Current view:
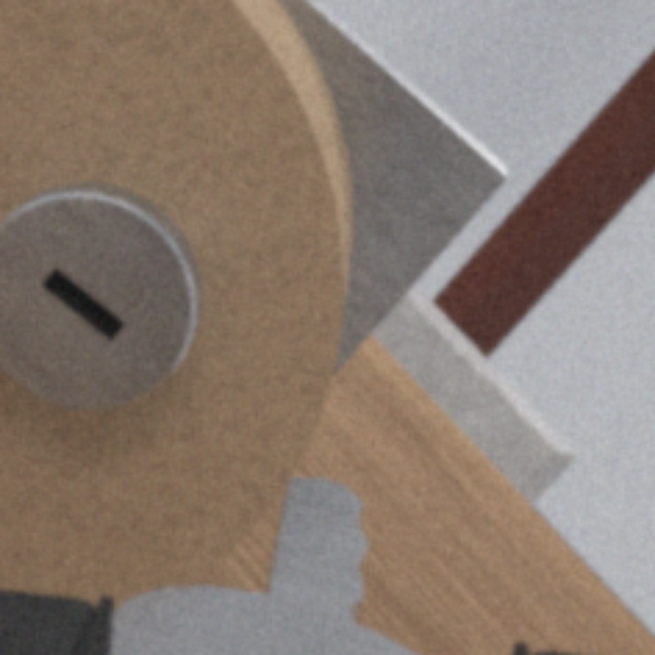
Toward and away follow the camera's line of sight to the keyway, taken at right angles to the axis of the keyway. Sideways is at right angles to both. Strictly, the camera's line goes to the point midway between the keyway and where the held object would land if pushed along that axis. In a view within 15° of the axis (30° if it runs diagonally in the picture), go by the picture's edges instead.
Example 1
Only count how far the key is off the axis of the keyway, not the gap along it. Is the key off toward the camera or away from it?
away

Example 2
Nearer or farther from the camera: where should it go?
nearer

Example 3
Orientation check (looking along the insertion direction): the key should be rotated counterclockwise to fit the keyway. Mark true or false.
False

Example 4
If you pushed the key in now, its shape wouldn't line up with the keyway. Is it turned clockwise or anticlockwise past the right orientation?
It's turned anticlockwise past it.

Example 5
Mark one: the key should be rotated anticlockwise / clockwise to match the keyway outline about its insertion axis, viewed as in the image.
clockwise

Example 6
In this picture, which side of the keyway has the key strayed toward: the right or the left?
It has strayed toward the right.

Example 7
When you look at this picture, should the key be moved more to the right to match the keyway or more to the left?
left

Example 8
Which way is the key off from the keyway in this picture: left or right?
right
